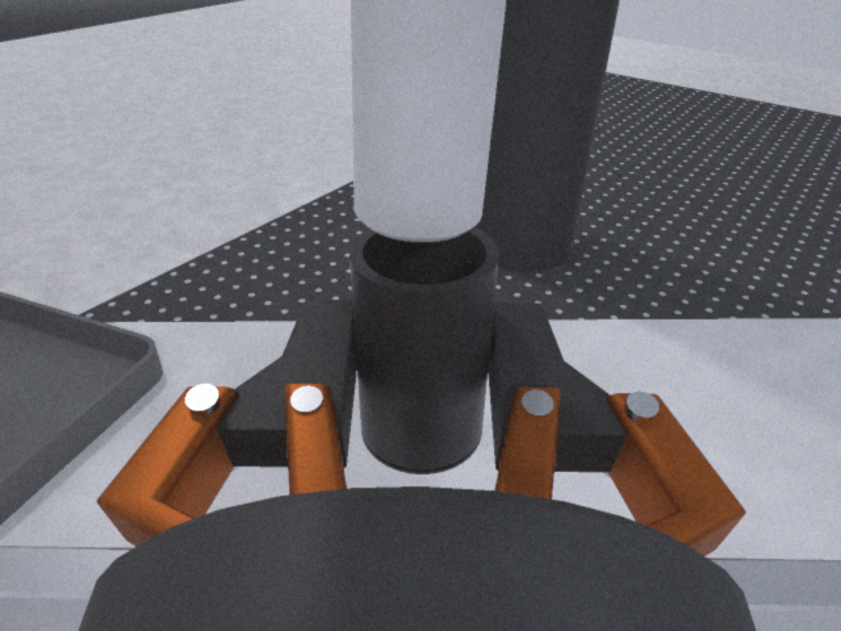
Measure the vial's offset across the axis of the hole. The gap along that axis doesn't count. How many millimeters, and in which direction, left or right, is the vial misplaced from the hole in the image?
1.0 mm, left
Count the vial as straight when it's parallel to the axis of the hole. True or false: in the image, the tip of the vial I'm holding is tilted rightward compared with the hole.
False
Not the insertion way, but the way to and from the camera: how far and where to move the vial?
2.0 mm farther from the camera
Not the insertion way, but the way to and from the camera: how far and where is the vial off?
2.0 mm too close to the camera
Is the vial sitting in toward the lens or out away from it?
in
